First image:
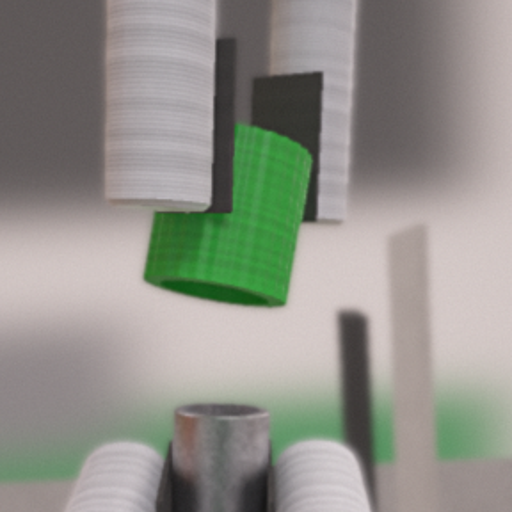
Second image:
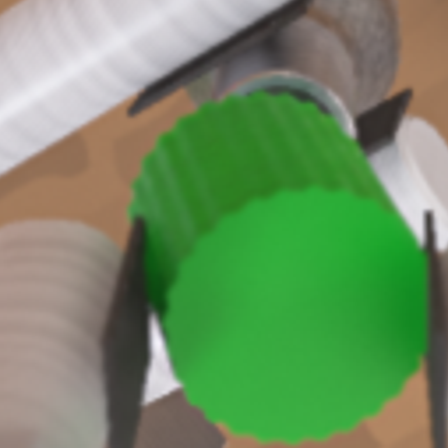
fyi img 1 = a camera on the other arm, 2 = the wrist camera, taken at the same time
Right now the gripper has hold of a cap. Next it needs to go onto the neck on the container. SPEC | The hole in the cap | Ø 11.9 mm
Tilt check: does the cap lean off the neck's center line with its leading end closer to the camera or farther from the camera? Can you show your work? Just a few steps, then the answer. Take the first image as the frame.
If it were straight, the cap would be seen about 88° from end-on
It's seen about 98° from end-on
Its back end leans 98 - 88 = 10° farther from the camera, so its leading end points closer to the camera
Answer: closer

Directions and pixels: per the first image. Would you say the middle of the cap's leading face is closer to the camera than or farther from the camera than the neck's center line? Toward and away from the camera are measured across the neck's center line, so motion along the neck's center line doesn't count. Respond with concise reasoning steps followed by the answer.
The first image: leading end at (214,293), neck at (222,409)
The second image: leading end at (251,209), neck at (279,144)
Let g be the gap along the axis, d the offset away from the first image's camera, and s the offset to the right in the first image
s ≈ -1.2 mm
In the first image it looks 12.4 mm out along the axis: 0.99 g + 0.16 d = 12.4
In the second image it looks -1.4 mm across the axis (right is positive): 0.75 d + 0.66 s = -1.4
Solving: g = 12.7 mm, d = -0.8 mm
Answer: closer

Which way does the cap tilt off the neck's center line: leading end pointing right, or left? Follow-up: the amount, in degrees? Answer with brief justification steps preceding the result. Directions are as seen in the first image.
Leading end at (214,293)
10 mm back along its center line: (230,201)
If it were straight, that would be at (217,197)
The difference has a component of 13.4 px right
At about 9.42 px/mm, that's 13.4 / 9.42 = 1.4 mm
Its back end leans asin(1.4 / 10) = 8° that way, so its leading end points left
Answer: left, 8°

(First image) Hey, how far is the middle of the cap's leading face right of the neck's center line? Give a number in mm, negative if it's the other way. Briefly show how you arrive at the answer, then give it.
Leading end at (214,293), neck at (222,409)
Gap along the axis ≈ 12.7 mm
Pushed straight on, it lands at (211,410)
Its miss has a component of 10.6 px left
Scale that way ≈ 9.16 px/mm
Offset = 10.6 / 9.16 = 1.2 mm
Answer: -1.2
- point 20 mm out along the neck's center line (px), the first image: (227,224)
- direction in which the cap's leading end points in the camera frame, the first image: [-0.17, 0.98, -0.04]
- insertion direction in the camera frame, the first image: [-0.04, 0.99, 0.14]
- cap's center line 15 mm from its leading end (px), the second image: (299,312)
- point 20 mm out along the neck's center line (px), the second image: (268,262)
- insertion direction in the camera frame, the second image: [-0.02, -0.36, 0.93]
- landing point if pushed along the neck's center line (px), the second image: (259,139)

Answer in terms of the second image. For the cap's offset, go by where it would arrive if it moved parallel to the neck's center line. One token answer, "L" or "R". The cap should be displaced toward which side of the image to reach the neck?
R
